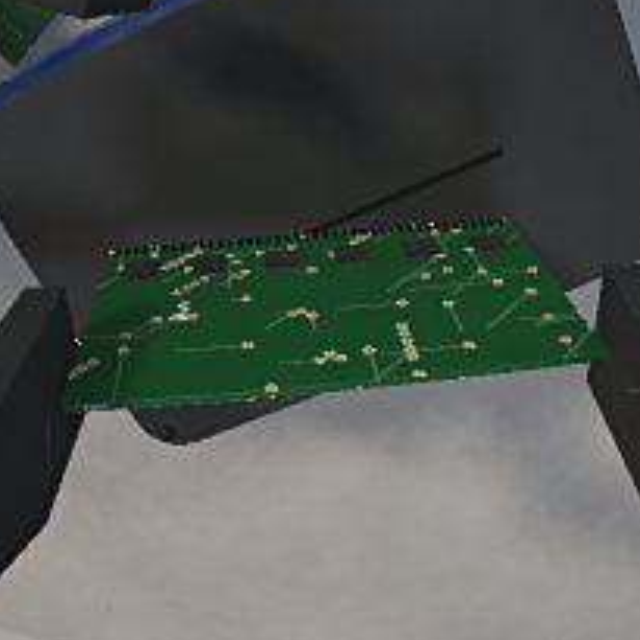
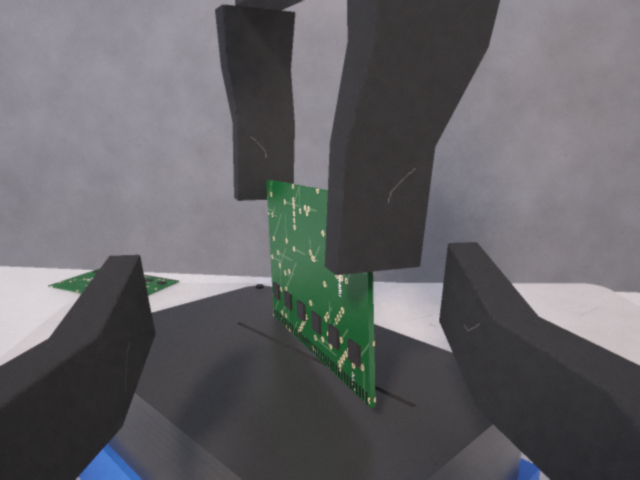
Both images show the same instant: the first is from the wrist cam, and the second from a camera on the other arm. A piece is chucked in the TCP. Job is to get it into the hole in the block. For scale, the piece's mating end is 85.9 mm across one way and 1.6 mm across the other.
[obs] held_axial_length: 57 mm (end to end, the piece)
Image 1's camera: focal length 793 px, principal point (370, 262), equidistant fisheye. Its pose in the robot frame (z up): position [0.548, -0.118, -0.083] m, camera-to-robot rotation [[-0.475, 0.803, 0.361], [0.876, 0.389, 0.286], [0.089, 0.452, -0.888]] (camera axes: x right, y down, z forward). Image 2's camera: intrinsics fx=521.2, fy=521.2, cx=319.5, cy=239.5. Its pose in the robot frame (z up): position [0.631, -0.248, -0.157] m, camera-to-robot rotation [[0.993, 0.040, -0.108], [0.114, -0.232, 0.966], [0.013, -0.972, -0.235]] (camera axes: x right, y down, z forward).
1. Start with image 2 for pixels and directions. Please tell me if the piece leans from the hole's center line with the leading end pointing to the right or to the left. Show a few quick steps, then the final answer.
Leading end at (313, 351)
50 mm back along its center line: (307, 207)
If it were straight, that would be at (315, 208)
The difference has a component of 7.4 px to the left
At about 3.09 px/mm, that's 7.4 / 3.09 = 2.4 mm
Its tail end leans asin(2.4 / 50) = 3° that way, so its leading end points to the right
So: Right
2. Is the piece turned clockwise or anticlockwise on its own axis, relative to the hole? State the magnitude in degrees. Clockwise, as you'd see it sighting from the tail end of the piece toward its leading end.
Clockwise, 22 degrees
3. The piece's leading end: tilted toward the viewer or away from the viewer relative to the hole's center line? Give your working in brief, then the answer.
If it were straight, the piece would be seen about 64° from end-on
It's seen about 67° from end-on
Its tail end leans 67 - 64 = 3° away from the viewer, so its leading end points toward the viewer
So: Toward
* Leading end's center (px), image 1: (310, 235)
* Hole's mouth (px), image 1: (318, 230)
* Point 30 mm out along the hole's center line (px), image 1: (323, 299)
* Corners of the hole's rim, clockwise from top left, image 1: (151, 299), (494, 150), (497, 158), (156, 306)
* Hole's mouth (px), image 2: (312, 357)
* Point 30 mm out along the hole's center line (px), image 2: (313, 275)
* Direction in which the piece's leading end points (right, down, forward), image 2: [0.04, 0.98, 0.18]
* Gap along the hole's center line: 3.1 mm
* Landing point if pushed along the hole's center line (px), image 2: (313, 360)
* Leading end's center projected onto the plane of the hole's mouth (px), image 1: (310, 229)
